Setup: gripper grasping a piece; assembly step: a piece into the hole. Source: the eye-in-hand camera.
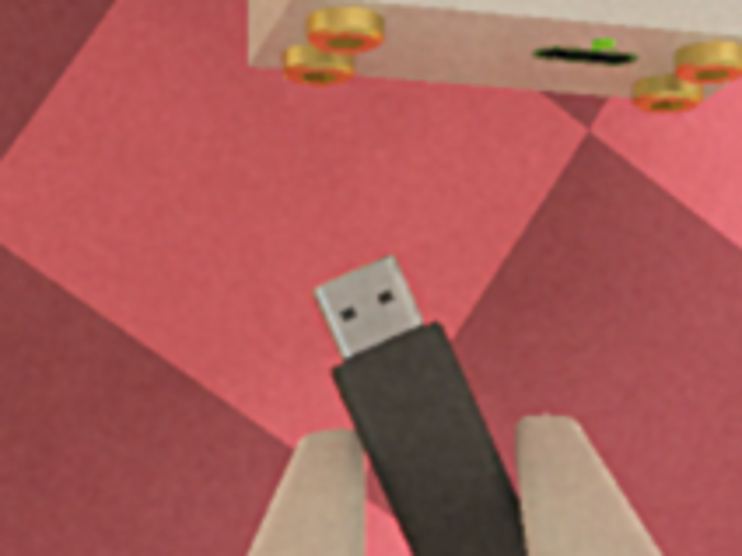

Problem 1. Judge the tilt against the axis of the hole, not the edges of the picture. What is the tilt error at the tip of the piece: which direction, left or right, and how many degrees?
Left, 23°
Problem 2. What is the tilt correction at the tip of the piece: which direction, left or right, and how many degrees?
Right, 23°
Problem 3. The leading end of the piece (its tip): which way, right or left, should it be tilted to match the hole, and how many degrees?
Right, 23°
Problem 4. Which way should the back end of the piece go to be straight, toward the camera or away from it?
Toward the camera, by 10°.
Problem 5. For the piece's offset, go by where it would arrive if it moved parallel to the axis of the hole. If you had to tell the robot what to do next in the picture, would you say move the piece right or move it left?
I'd say move it right.
